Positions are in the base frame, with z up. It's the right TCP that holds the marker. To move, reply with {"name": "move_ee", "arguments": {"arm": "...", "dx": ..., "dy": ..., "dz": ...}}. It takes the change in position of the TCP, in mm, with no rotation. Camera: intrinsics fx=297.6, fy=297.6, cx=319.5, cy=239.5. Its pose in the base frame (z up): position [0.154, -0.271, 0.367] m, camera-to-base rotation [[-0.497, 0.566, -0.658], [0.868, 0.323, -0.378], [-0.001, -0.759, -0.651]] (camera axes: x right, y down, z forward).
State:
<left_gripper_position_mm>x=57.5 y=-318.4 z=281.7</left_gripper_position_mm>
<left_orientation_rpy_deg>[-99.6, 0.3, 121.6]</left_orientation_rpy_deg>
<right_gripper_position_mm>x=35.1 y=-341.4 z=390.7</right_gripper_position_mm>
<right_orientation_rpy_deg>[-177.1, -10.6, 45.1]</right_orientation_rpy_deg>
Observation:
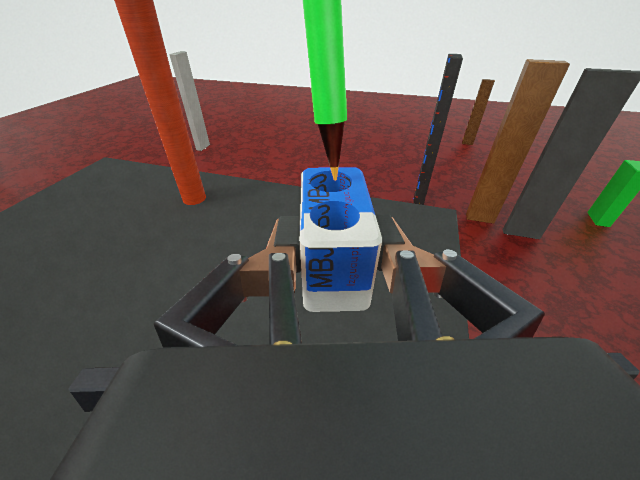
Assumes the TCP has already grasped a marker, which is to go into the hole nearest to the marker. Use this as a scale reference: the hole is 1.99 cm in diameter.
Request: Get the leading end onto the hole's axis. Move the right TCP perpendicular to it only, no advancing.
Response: {"name": "move_ee", "arguments": {"arm": "right", "dx": 1.5, "dy": -1.6, "dz": 0.0}}

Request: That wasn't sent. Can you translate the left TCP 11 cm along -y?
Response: {"name": "move_ee", "arguments": {"arm": "left", "dx": 0.0, "dy": -110.0, "dz": 0.0}}
